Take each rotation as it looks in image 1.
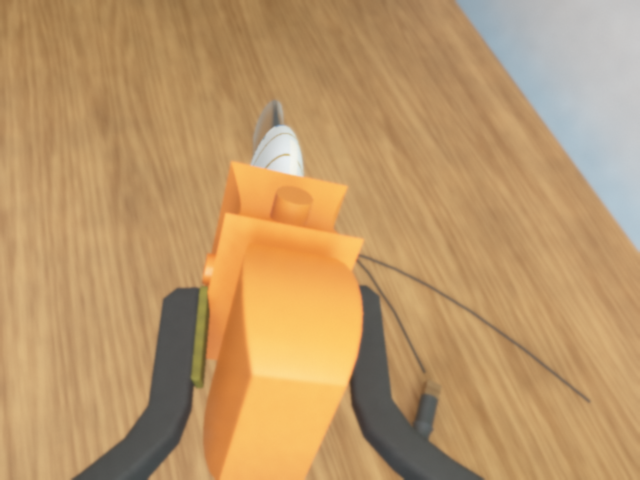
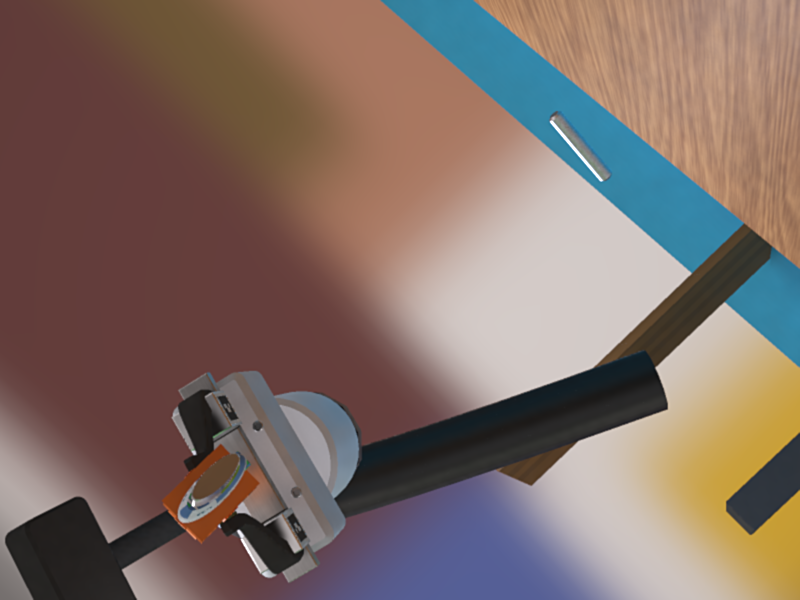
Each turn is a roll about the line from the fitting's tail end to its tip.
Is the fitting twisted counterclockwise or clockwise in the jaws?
clockwise
